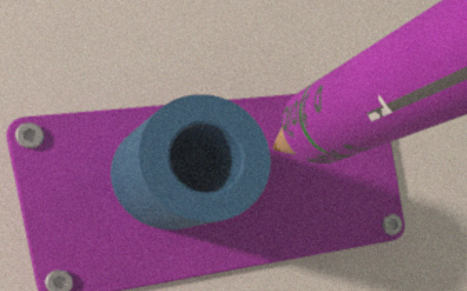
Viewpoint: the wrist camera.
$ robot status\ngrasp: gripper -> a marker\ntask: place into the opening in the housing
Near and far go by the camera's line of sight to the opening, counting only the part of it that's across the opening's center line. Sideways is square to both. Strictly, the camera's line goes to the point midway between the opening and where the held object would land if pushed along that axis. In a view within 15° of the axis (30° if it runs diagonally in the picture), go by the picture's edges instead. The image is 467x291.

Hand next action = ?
Shift the marker 4.1 mm toward the top of the picture and 7.8 mm toward the viewer. Then push it straight in.
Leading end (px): x=276, y=147
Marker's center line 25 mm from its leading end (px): x=309, y=131
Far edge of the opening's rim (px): x=238, y=144
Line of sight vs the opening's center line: 14°
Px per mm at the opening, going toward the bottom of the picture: 4.2
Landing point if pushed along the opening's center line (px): x=243, y=160
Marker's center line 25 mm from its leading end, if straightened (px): x=313, y=132
